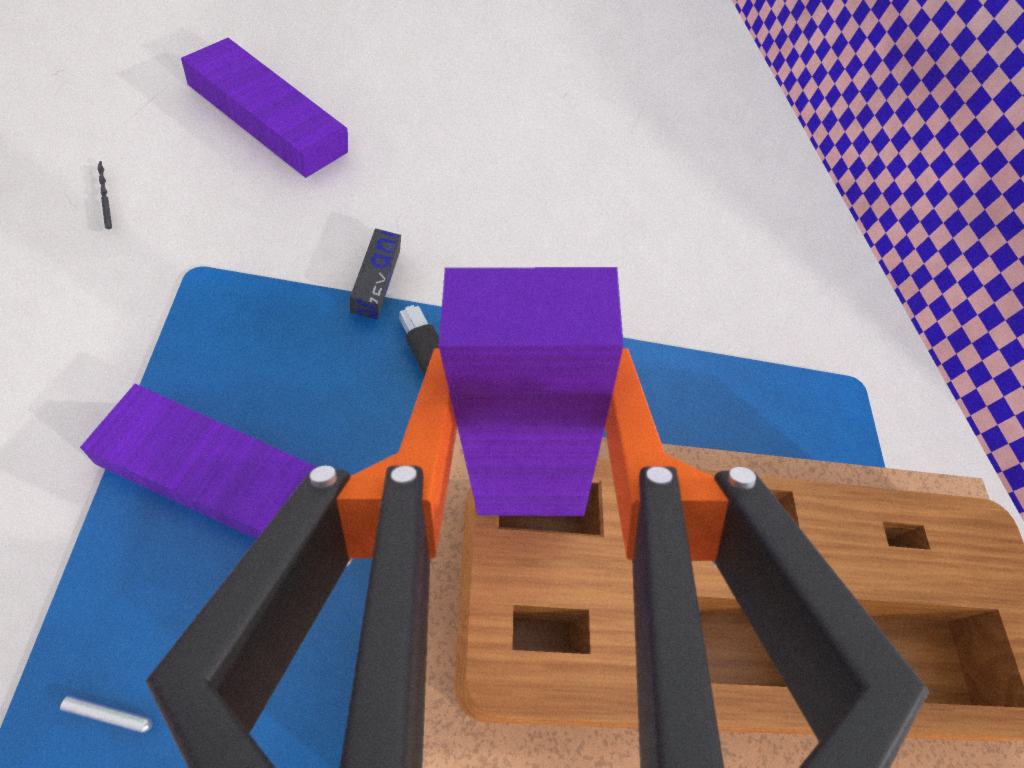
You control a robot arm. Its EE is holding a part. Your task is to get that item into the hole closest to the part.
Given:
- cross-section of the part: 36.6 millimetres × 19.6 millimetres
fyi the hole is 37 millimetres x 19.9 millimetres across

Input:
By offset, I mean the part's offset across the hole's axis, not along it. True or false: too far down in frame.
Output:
False
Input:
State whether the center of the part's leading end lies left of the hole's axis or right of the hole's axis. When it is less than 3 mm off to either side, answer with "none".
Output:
Left
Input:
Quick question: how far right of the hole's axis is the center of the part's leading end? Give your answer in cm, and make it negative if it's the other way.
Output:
-0.9
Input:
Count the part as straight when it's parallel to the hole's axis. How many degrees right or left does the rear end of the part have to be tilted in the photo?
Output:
12.7° right.
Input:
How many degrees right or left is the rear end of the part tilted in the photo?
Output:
12.7° left.
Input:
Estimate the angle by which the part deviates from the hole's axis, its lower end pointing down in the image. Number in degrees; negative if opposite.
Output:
-1.1
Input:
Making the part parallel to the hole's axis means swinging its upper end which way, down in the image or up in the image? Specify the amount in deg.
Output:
1.1 degrees up
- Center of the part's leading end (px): [530, 488]
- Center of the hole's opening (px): [550, 503]
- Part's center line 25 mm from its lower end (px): [530, 461]
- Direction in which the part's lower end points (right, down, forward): [0.03, 0.48, 0.88]
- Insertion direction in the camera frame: [-0.19, 0.49, 0.85]
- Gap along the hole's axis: 0.6 cm
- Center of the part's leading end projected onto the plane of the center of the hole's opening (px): [527, 494]
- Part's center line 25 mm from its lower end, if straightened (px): [547, 460]
